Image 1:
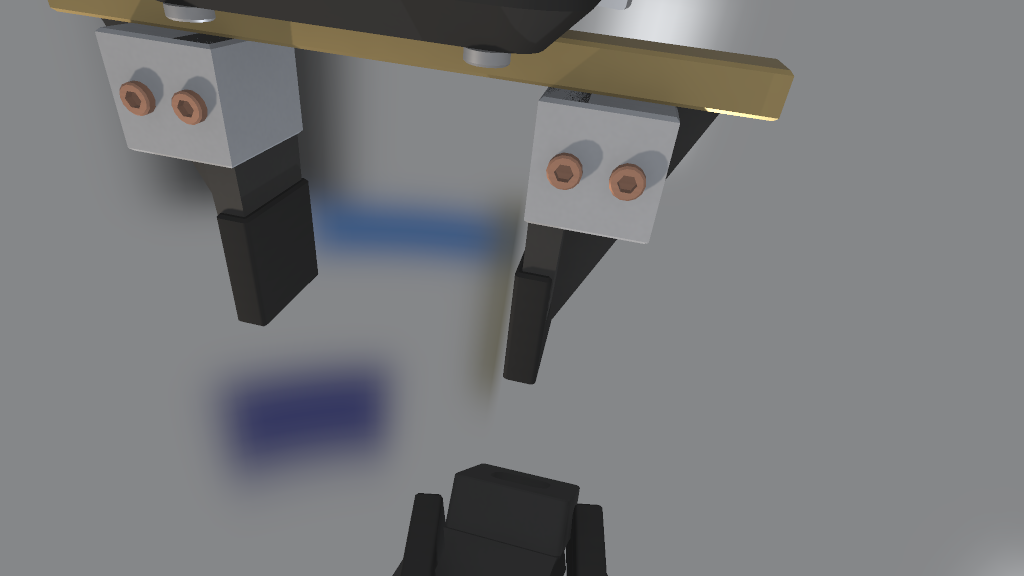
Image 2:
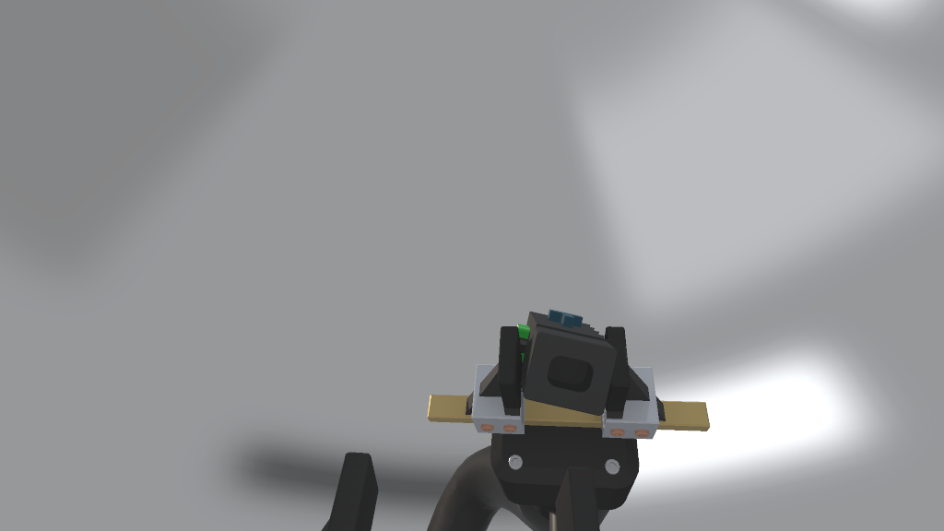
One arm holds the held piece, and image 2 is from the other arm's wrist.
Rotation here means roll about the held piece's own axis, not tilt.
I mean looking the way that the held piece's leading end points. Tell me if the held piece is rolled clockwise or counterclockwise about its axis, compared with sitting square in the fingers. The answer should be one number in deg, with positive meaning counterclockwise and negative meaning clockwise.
14
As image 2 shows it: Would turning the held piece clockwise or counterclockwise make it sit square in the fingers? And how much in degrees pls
Counterclockwise, 14°
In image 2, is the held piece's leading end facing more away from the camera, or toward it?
Toward
